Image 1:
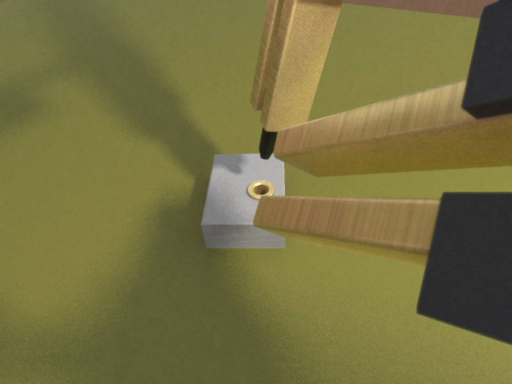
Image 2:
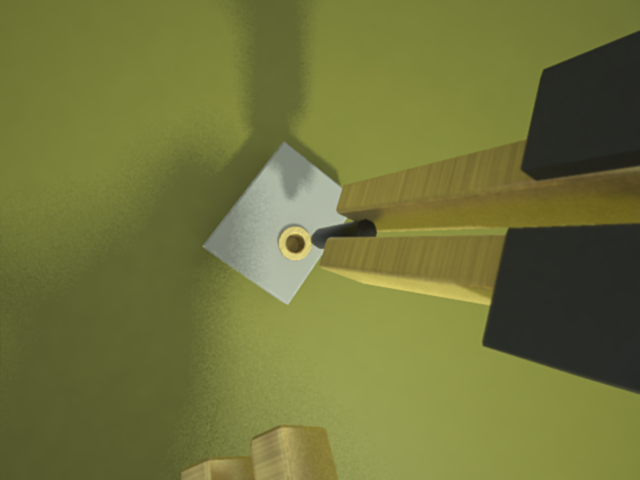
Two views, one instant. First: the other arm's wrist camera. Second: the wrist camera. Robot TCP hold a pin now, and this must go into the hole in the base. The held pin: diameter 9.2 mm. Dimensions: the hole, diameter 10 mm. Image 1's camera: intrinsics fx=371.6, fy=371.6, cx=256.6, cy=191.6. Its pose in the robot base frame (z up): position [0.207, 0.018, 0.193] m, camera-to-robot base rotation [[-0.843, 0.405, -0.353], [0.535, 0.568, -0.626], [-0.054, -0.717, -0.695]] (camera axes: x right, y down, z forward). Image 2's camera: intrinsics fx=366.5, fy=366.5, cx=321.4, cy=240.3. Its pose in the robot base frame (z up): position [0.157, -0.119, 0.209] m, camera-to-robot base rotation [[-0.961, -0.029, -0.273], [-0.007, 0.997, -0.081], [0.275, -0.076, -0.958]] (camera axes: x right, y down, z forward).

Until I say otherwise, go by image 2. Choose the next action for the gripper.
Tilt the pin's tail end 15° left, pivoting on its tip. Shift the pin 4.0 mm left. Then push it straight in.
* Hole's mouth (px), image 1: (260, 188)
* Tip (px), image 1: (264, 157)
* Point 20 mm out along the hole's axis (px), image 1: (259, 165)
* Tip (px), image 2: (315, 239)
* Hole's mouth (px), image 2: (295, 243)
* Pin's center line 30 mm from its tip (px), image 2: (355, 233)
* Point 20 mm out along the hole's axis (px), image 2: (304, 240)
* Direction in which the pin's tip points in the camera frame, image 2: [-0.52, 0.08, 0.85]
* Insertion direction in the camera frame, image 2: [-0.27, 0.08, 0.96]
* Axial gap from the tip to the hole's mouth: 24.2 mm
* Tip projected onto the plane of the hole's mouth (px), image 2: (303, 243)
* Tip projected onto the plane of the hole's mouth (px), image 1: (266, 186)
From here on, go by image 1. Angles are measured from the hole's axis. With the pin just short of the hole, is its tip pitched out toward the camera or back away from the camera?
Out toward the camera
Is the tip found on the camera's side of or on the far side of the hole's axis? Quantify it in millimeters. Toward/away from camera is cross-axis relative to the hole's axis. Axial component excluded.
Far side, 2.0 mm
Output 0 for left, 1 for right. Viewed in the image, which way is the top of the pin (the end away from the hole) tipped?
1
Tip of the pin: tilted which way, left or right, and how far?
13° to the left
